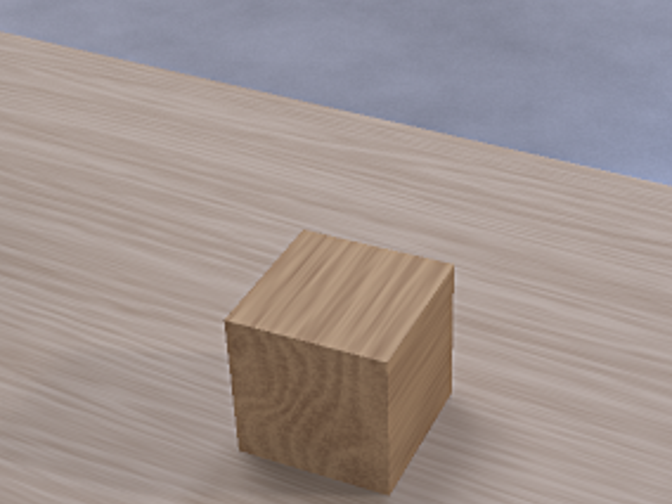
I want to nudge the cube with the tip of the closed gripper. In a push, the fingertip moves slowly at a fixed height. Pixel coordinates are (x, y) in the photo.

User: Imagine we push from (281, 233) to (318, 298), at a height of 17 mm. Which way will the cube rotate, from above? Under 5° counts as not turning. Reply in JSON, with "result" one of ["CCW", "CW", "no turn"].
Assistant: {"result": "no turn"}
